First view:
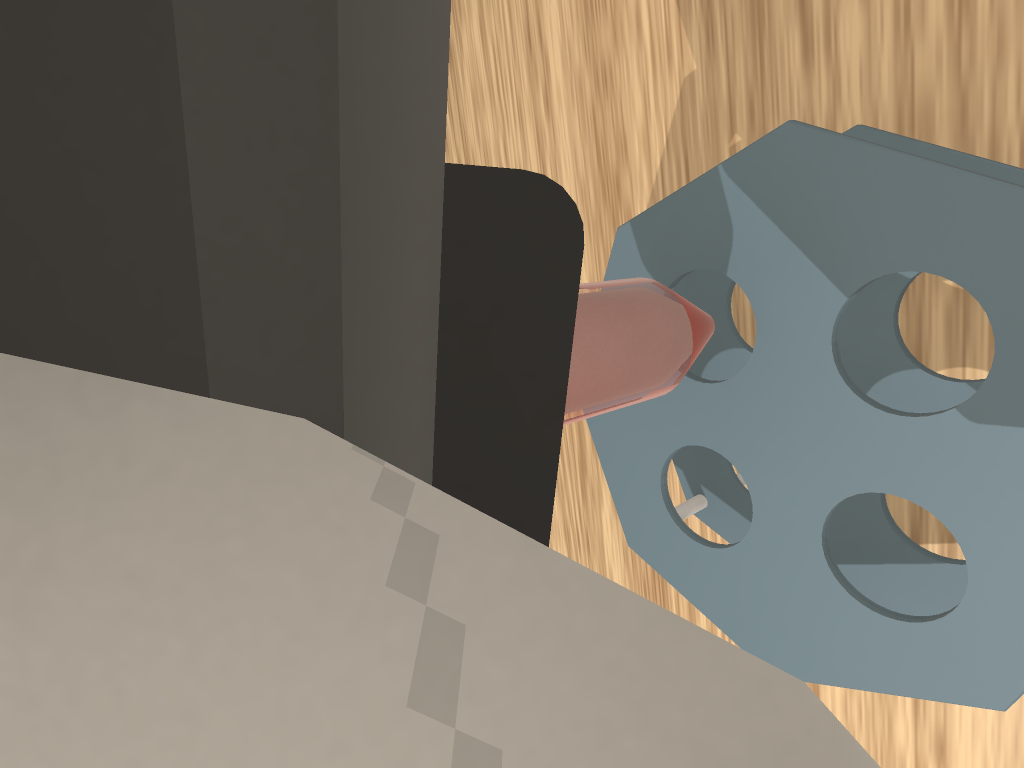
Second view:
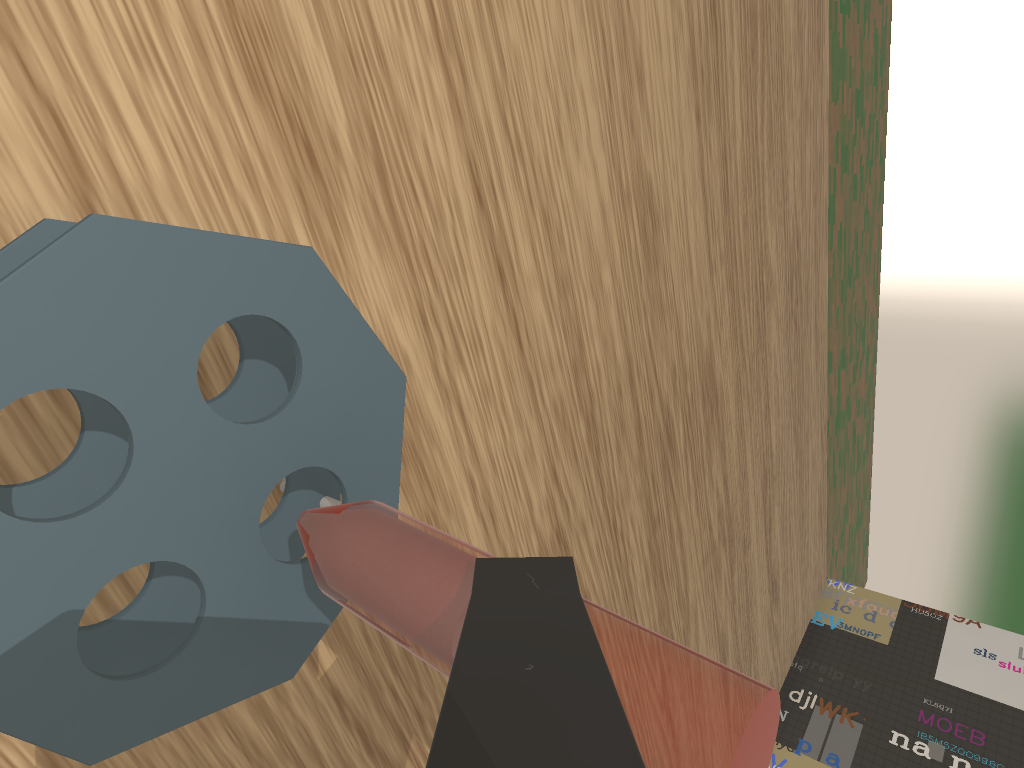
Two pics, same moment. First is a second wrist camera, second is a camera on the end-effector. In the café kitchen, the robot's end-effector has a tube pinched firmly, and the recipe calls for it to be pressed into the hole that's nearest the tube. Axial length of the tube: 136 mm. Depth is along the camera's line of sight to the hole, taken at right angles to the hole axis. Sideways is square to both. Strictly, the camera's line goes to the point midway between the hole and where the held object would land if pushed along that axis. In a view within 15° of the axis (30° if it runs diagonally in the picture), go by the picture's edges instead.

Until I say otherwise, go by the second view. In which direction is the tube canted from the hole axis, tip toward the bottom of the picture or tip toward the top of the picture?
Up
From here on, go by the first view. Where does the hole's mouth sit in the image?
(703, 327)
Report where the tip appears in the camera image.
(702, 326)
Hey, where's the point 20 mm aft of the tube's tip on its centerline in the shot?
(655, 335)
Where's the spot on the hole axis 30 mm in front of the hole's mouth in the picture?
(628, 347)
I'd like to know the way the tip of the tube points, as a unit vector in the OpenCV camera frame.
[0.75, -0.17, 0.63]
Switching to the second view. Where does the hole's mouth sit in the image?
(306, 515)
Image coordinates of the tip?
(307, 520)
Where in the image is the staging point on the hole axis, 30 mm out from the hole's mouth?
(367, 543)
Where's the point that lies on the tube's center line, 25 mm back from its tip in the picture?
(357, 549)
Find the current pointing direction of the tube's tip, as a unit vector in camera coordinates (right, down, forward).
[-0.76, -0.19, 0.62]
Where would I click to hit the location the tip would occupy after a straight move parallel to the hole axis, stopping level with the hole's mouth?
(303, 519)
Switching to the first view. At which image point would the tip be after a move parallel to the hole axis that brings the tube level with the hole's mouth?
(706, 325)
